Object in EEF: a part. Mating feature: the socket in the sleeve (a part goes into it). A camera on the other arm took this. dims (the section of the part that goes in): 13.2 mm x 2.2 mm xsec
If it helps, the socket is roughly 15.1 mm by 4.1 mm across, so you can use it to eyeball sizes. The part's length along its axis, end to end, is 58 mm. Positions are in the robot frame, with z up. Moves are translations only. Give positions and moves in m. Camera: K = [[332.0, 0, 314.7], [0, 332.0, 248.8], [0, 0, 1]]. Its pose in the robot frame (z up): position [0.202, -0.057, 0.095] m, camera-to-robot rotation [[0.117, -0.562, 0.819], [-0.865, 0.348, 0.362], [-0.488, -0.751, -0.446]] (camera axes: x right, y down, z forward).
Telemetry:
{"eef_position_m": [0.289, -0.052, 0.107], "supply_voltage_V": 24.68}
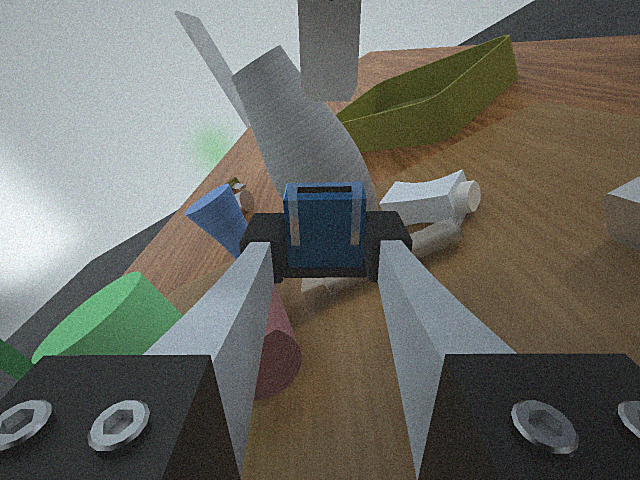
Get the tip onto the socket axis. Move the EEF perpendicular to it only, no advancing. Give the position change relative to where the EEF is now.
[-0.002, 0.001, 0.001]
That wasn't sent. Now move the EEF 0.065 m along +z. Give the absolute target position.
[0.289, -0.052, 0.172]
